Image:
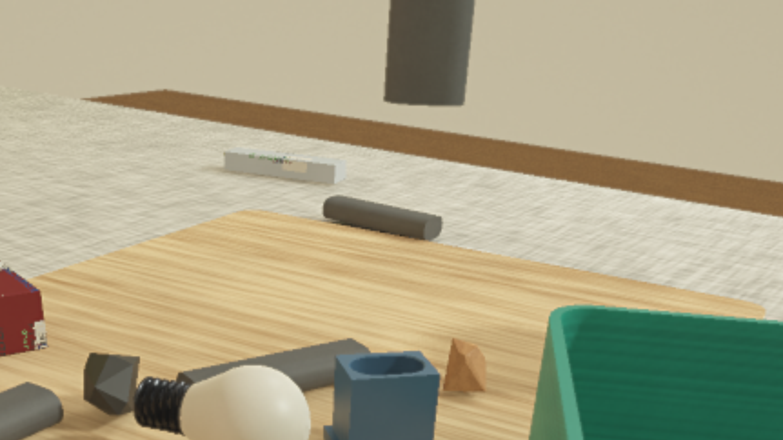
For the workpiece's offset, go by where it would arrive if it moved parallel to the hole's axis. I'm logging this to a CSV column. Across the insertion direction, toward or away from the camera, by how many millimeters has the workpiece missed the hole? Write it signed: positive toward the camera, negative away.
12
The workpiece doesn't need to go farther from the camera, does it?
Yes, it does.
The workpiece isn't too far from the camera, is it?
No, it isn't.
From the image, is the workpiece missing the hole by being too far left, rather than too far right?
No
